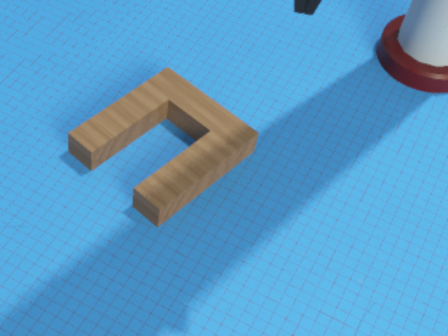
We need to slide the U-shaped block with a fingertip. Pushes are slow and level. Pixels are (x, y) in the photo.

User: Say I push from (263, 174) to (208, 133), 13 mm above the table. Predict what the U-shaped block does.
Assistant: It slides, and turns counterclockwise by about 20° (seen from above).
